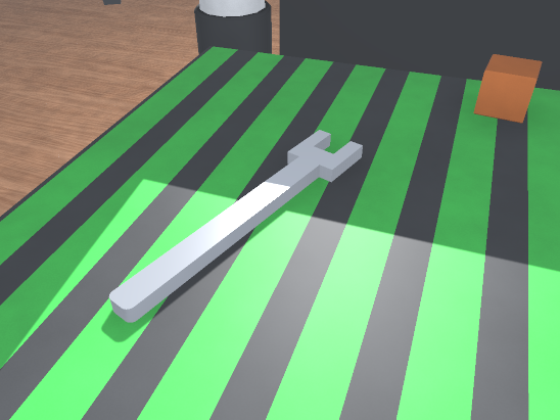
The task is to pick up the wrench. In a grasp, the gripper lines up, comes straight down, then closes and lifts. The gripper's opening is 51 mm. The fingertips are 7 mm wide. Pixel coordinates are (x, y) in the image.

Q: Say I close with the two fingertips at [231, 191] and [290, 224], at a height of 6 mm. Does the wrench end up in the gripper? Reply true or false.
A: true
